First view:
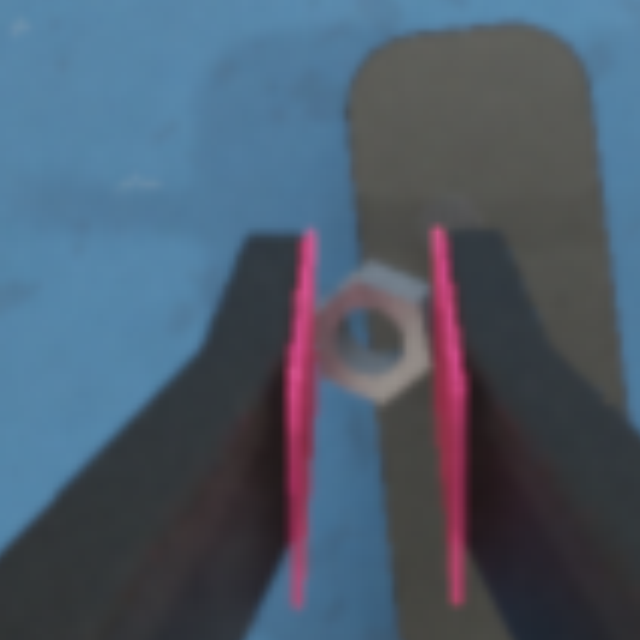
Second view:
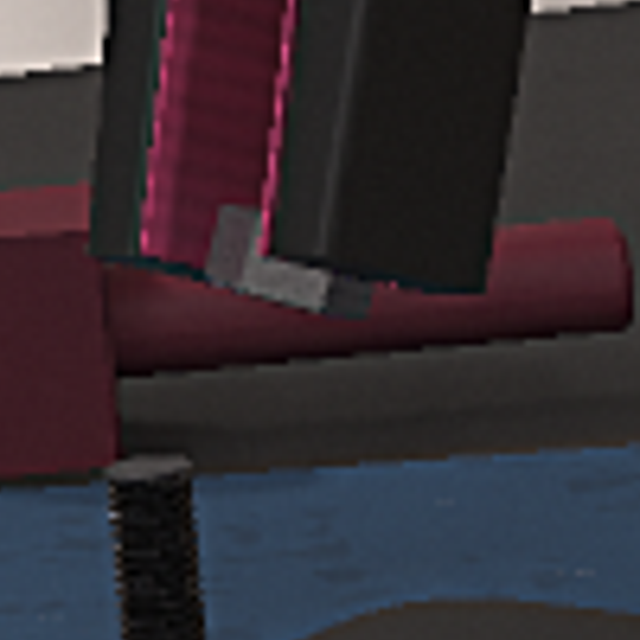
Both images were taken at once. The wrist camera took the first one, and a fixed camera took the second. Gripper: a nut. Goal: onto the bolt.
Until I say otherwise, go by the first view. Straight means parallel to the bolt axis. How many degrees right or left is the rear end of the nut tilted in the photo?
8.7° left.
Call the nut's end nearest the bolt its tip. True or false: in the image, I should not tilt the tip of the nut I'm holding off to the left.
False
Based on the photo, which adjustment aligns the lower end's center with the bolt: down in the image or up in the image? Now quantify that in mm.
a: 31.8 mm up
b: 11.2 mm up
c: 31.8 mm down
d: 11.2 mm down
b
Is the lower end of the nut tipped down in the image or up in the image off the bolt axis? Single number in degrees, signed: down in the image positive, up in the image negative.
-18.9
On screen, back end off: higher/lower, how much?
Lower, 18.9°
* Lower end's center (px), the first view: (382, 320)
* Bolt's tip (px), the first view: (449, 227)
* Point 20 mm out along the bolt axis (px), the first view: (445, 222)
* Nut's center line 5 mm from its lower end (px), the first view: (373, 336)
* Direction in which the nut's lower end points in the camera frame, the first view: [0.21, -0.24, 0.95]
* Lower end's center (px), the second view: (284, 299)
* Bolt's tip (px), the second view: (147, 466)
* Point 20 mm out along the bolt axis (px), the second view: (127, 244)
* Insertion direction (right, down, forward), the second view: [0.10, 0.98, 0.20]
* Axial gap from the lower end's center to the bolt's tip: 13.3 mm
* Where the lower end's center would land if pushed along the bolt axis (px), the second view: (297, 446)
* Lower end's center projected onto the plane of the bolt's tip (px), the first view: (389, 316)
